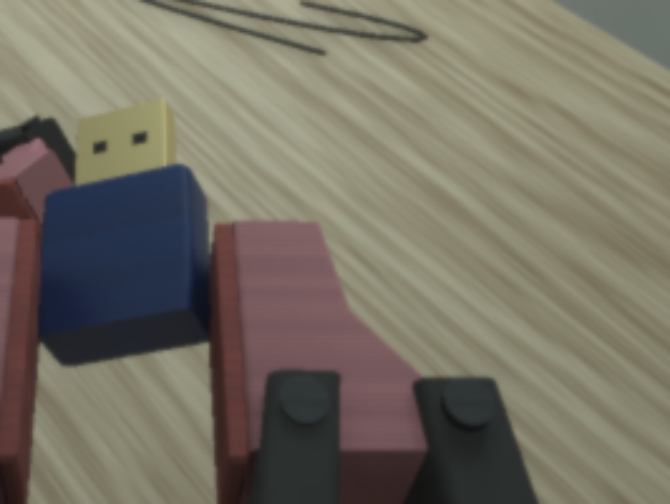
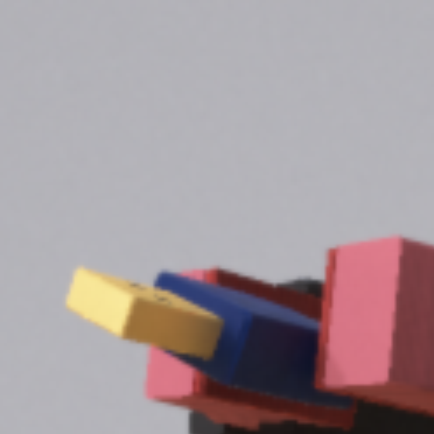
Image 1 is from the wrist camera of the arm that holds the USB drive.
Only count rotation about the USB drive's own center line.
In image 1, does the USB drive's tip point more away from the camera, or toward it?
Away
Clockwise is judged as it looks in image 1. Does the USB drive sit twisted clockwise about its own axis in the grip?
No
